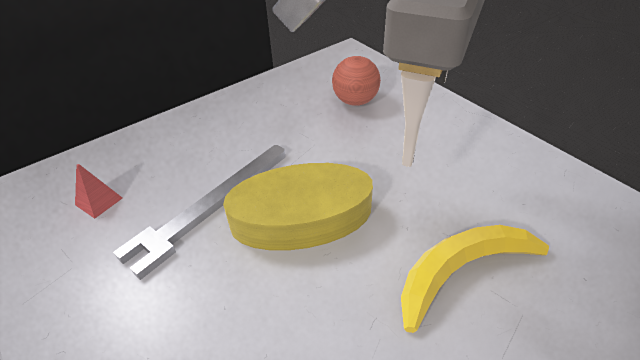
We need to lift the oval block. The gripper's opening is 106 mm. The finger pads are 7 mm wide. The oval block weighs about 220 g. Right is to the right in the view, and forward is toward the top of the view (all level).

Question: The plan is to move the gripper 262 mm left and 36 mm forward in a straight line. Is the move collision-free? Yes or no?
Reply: Yes
